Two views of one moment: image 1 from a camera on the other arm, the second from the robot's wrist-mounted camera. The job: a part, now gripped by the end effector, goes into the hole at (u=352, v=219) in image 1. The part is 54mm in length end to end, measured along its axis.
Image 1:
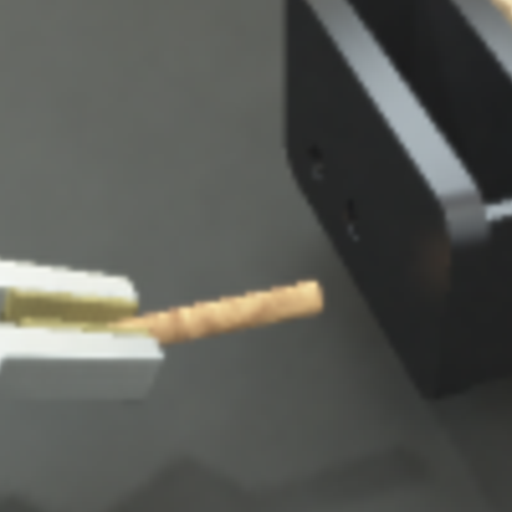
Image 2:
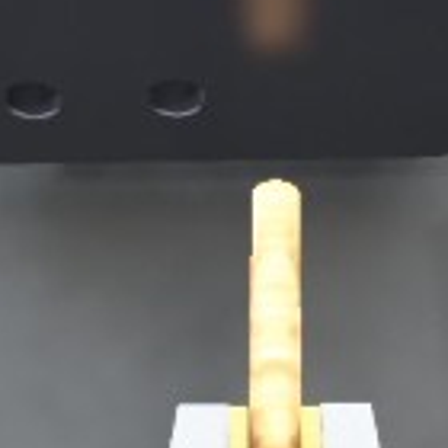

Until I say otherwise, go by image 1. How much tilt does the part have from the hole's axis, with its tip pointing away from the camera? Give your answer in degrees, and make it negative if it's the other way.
1

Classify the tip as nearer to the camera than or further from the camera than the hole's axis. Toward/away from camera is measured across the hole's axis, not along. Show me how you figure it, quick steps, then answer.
Image 1: tip at [316, 297], hole at [352, 219]
Image 2: tip at [275, 195], hole at [175, 98]
Let g be the gap along the axis, d the offset away from image 1's camera, and s the offset downward in image 1
s ≈ 12.1 mm
In image 1 it looks 9.3 mm out along the axis: 0.95 g + 0.3 d - 0.01 s = 9.3
In image 2 it looks 12.8 mm across the axis (right is positive): -0.67 d + 0.74 s = 12.8
Solving: g = 11.7 mm, d = -5.7 mm
Answer: Nearer
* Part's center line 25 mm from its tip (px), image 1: [182, 325]
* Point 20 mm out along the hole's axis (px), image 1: [249, 243]
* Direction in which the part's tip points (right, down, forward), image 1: [0.94, -0.22, 0.26]
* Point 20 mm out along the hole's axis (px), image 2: [170, 230]
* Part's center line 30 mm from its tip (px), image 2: [275, 407]
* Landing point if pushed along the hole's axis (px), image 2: [275, 121]
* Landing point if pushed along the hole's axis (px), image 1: [376, 283]

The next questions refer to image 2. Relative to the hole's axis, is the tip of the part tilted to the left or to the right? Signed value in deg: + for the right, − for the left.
0

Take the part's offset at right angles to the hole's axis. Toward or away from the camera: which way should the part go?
Toward the camera

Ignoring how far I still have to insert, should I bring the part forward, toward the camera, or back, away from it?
I should bring it forward.
